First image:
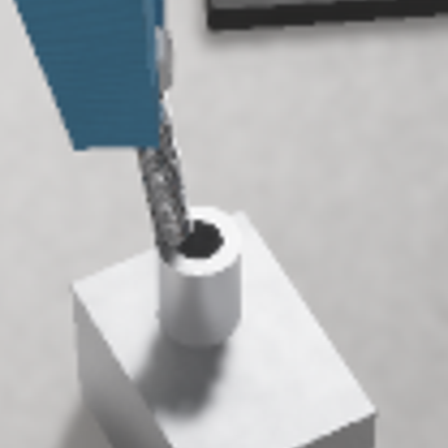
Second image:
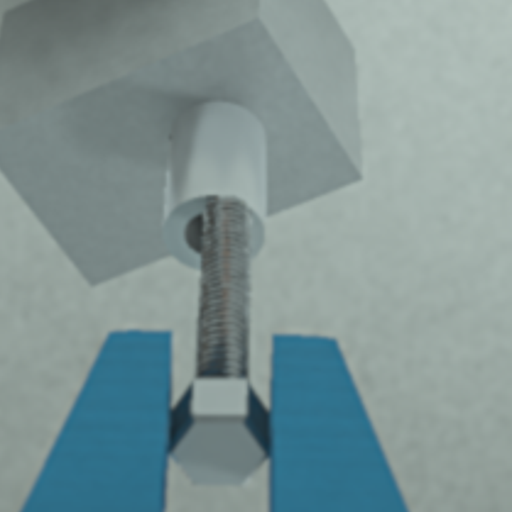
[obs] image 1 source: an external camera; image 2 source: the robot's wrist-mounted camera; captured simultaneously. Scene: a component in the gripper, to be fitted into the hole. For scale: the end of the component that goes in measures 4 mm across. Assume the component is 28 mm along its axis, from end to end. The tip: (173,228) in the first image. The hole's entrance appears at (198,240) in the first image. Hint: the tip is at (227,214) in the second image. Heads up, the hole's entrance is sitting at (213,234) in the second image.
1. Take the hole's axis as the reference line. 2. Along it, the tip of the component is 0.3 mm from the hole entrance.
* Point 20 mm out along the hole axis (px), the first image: (196,113)
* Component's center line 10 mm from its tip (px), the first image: (160,167)
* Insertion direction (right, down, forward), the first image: [-0.01, 0.55, 0.83]
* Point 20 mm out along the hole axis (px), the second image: (206,417)
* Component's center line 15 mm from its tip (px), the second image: (223,330)
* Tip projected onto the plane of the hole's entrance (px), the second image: (227,211)
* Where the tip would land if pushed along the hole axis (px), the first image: (173,230)

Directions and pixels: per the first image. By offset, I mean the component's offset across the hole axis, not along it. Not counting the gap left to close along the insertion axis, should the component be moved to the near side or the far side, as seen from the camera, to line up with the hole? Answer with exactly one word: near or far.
near

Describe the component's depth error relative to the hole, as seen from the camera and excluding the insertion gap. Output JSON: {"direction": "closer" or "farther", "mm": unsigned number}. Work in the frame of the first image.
{"direction": "farther", "mm": 1.2}

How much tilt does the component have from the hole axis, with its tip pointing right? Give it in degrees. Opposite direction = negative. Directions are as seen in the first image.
+6

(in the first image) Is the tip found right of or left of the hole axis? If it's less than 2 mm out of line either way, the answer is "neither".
Left

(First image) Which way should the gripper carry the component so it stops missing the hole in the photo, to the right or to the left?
It should carry it to the right.

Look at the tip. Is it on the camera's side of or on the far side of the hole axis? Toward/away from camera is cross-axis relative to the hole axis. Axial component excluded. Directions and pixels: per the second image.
Camera's side

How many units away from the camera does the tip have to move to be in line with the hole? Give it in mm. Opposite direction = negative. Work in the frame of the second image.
+2.5
